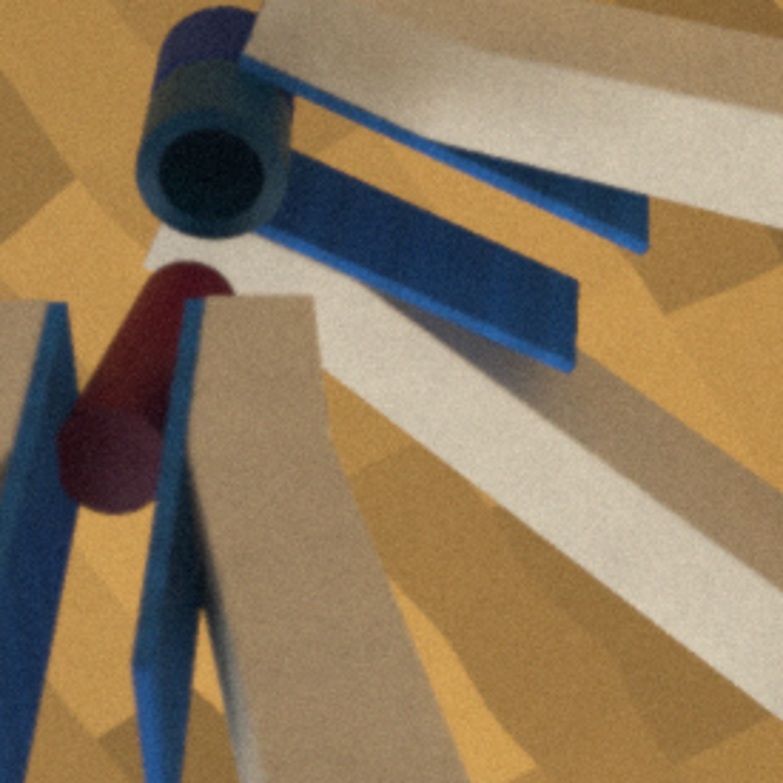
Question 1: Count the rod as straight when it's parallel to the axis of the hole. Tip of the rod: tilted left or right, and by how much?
Right by 7°

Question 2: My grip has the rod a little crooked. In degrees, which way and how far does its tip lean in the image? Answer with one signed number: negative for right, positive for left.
-7°

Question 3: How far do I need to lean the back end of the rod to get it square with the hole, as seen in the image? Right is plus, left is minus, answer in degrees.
7°

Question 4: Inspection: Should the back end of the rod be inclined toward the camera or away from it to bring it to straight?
The back end should be inclined 12° away from the camera.

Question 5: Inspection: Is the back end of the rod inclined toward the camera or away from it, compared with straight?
The back end is inclined 12° toward the camera.

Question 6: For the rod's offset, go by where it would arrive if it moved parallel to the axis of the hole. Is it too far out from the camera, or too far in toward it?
Too far out from the camera, 12.9 mm.
